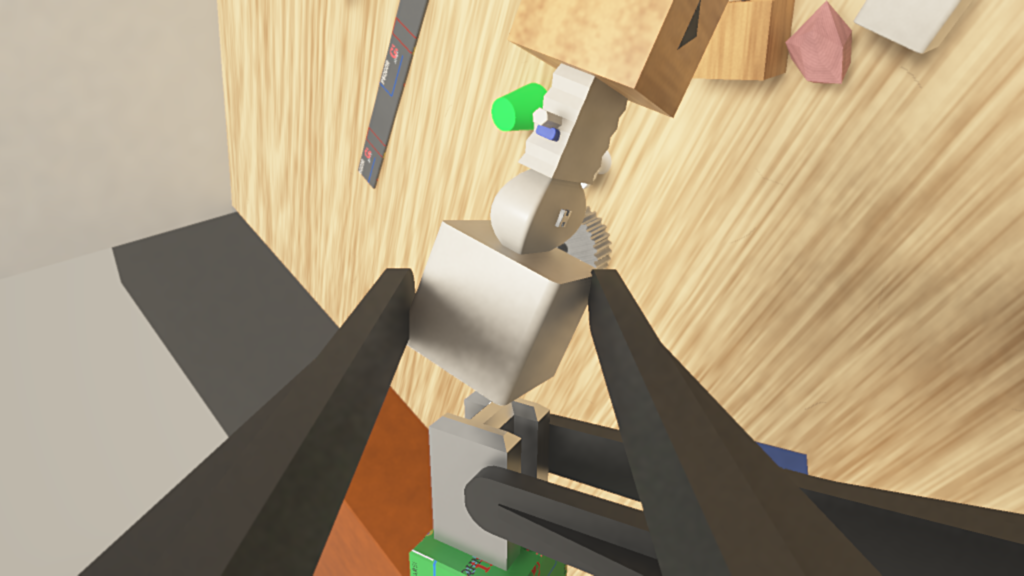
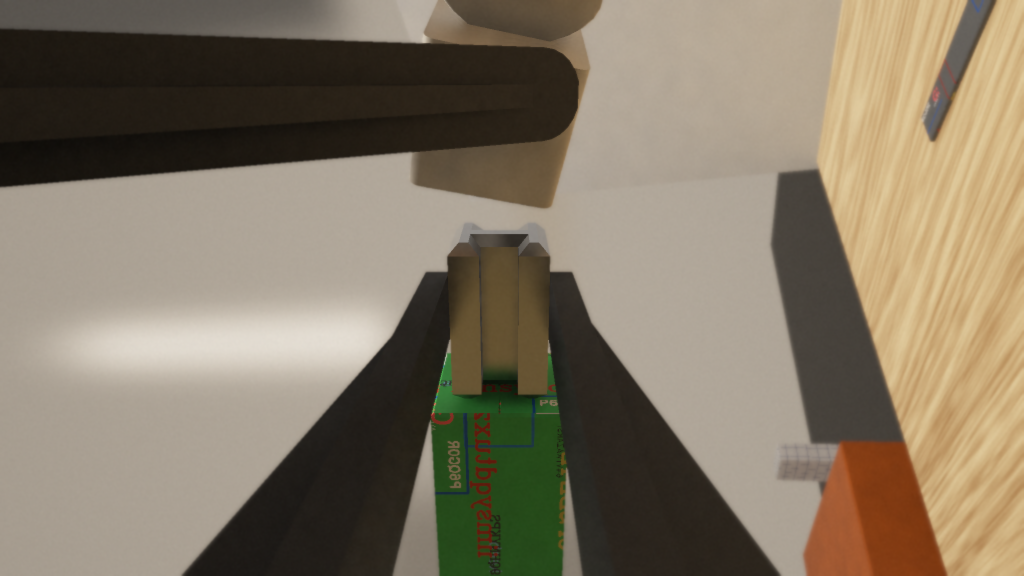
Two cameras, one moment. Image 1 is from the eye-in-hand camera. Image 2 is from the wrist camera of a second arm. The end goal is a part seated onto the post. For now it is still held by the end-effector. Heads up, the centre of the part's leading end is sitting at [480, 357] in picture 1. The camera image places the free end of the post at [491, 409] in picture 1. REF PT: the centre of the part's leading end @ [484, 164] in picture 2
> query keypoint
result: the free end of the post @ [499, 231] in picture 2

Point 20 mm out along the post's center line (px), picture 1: [490, 321]
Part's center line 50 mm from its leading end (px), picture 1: [582, 116]
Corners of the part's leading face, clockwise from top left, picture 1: [394, 338], [463, 318], [556, 375], [501, 409]
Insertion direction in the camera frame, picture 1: [0.00, 0.95, 0.32]
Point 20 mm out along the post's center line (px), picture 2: [498, 124]
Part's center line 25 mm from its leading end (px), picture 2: [510, 25]
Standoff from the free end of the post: 12.8 mm
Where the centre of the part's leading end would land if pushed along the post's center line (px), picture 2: [485, 230]
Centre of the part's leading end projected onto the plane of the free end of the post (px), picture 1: [481, 414]
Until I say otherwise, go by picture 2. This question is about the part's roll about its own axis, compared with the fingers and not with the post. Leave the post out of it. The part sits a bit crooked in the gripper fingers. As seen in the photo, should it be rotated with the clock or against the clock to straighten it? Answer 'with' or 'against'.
against
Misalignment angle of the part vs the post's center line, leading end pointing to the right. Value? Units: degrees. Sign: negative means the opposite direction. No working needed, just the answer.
-10.6
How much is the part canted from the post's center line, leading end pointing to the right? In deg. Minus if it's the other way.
-10.6
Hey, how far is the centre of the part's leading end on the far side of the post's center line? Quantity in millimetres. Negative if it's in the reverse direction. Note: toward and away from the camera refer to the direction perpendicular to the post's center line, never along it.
0.8
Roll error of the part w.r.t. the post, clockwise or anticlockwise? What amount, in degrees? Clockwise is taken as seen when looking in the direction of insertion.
Anticlockwise, 0.9 degrees
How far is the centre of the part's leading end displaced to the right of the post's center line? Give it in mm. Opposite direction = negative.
-2.7
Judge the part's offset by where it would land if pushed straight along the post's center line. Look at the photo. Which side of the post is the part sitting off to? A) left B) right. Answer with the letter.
A
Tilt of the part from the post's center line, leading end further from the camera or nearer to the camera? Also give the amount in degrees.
Further, 19.2 degrees
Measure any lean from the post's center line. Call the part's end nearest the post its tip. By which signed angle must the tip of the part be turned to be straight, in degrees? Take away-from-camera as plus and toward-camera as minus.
-19.2°
